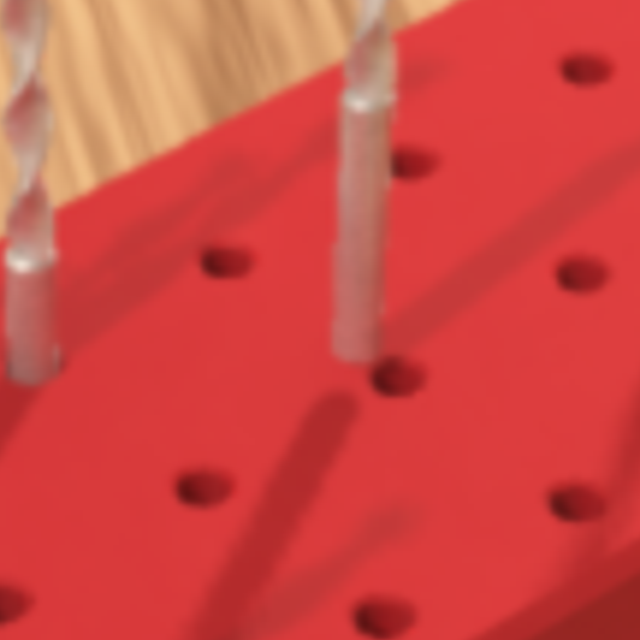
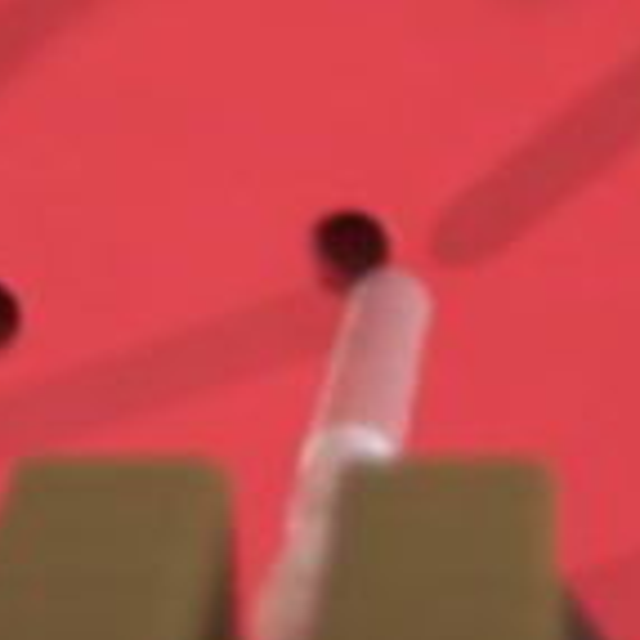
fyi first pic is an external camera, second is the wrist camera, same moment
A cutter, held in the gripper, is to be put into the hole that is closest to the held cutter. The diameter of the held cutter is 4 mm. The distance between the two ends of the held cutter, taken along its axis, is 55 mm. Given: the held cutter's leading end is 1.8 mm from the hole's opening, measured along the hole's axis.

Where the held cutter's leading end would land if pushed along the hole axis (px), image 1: (356, 369)

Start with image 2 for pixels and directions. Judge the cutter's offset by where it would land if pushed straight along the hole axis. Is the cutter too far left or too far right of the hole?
right

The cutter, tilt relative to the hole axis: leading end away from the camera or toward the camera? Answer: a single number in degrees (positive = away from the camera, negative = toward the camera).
-1
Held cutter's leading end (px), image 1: (356, 351)
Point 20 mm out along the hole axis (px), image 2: (322, 365)
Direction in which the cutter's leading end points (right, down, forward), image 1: [-0.03, 0.80, 0.59]

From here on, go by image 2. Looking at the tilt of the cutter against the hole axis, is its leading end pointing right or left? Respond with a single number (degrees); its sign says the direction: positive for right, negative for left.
1
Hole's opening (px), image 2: (350, 250)
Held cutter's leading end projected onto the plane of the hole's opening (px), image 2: (392, 293)

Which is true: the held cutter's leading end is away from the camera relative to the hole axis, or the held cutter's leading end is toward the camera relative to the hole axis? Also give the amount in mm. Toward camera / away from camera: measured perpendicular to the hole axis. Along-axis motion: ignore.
Away, 1.9 mm

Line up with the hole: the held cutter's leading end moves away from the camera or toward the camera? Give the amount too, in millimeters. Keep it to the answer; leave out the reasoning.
Toward, 1.9 mm
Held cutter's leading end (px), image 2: (391, 303)
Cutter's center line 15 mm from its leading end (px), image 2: (367, 396)
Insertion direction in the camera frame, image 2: [-0.02, -0.23, 0.97]
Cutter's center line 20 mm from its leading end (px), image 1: (365, 144)
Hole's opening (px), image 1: (397, 376)
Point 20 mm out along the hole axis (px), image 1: (401, 173)
